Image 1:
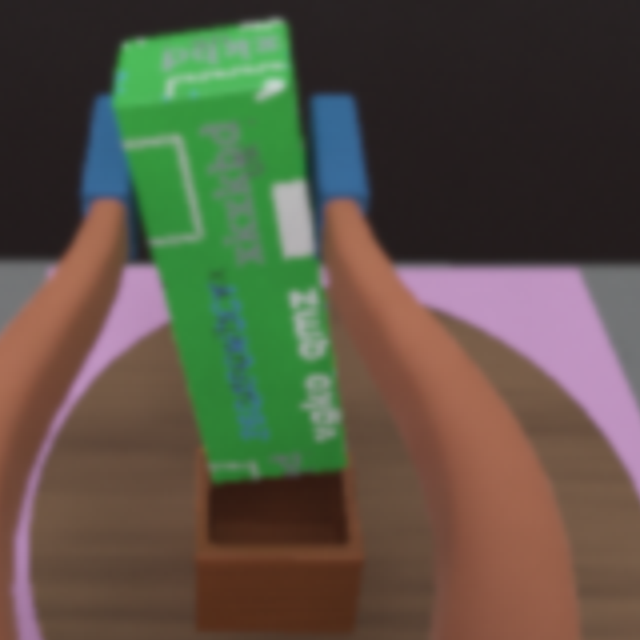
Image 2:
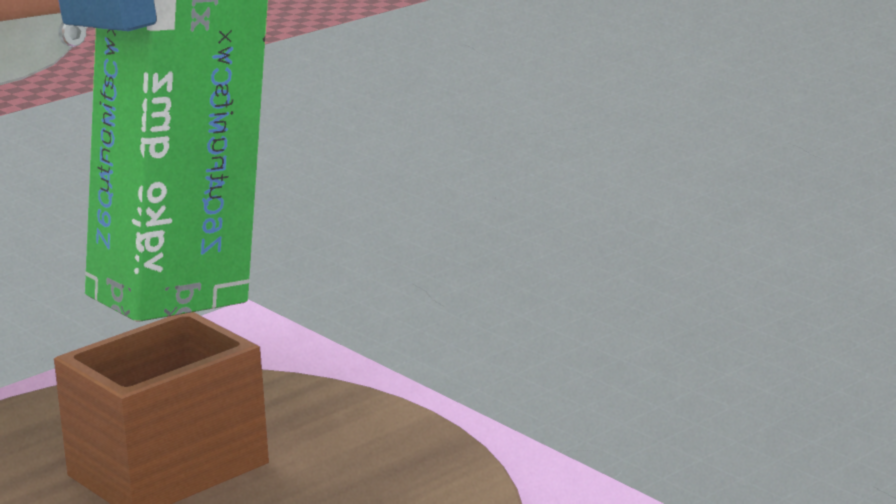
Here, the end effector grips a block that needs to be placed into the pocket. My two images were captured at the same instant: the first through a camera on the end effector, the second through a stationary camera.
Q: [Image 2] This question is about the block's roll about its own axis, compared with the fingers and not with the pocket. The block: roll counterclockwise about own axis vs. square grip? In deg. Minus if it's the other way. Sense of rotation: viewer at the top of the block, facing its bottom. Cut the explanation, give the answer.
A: 0.0
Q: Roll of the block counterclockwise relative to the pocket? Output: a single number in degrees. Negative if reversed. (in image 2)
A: 0.4
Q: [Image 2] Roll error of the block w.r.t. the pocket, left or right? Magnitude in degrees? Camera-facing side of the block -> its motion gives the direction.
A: 0.4° right
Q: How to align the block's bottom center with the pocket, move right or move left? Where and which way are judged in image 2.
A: left
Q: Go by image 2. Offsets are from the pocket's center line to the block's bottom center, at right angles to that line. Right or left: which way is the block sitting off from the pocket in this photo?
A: right
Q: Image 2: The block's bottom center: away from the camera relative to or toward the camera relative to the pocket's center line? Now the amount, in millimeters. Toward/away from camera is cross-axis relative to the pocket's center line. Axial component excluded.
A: 3.6 mm toward
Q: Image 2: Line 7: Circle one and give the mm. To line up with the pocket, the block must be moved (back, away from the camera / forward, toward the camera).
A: Back, away from the camera, 3.6 mm
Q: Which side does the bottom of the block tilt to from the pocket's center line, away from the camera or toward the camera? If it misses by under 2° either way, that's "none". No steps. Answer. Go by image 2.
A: toward
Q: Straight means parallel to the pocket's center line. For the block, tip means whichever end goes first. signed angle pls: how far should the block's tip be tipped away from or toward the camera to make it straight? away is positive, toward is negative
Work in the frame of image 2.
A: +4.8°
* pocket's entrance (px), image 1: x=277, y=499
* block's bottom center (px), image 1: x=277, y=436
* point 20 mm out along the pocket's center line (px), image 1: x=281, y=416
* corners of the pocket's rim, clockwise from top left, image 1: x=209, y=457, x=340, y=457, x=350, y=546, x=207, y=545
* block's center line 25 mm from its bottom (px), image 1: x=255, y=324
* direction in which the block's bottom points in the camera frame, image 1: [0.16, 0.84, 0.53]
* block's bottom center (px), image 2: x=166, y=298
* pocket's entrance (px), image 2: x=157, y=350
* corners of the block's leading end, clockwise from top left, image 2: x=82, y=294, x=195, y=276, x=250, y=303, x=136, y=323
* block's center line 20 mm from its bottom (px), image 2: x=173, y=172
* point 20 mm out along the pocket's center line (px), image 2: x=145, y=231
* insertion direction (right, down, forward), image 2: [0.03, 0.92, 0.39]
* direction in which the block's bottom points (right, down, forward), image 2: [-0.09, 0.95, 0.29]
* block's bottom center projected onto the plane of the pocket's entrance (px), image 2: x=172, y=358
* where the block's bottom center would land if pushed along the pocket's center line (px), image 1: x=275, y=476
